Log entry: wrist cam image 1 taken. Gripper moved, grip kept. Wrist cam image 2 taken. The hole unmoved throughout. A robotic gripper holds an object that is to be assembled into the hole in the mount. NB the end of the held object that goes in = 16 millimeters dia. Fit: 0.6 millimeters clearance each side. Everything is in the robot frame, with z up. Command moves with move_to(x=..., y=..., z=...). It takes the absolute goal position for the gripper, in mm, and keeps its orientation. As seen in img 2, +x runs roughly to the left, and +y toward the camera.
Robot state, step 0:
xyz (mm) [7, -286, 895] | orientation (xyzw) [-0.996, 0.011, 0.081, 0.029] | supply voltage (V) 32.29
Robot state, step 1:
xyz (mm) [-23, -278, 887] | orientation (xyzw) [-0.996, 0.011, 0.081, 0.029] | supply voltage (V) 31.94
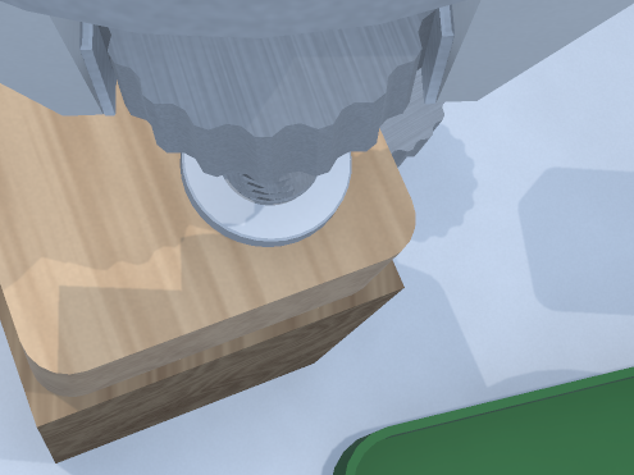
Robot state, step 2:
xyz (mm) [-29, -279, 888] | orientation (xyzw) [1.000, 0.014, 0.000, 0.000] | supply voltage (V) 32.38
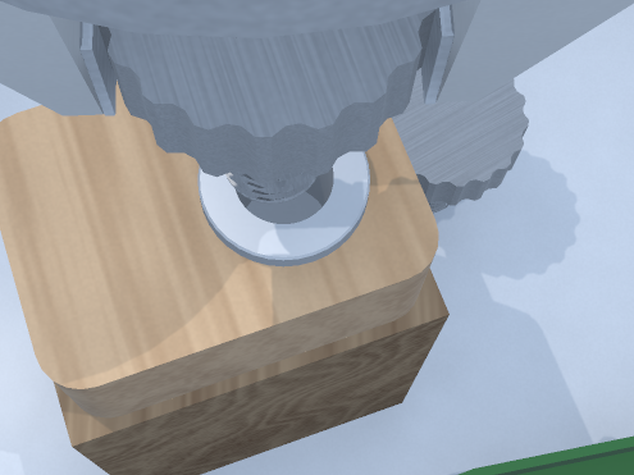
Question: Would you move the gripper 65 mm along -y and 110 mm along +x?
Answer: move_to(x=81, y=-344, z=888)
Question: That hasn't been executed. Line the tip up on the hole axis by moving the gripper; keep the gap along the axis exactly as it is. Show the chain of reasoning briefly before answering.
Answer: Now at [-29, -279, 888]
Move by [-2, -4, 0]
x: -29 - 2 = -31
y: -279 - 4 = -283
z: 888 + 0 = 888
=> move_to(x=-31, y=-283, z=888)
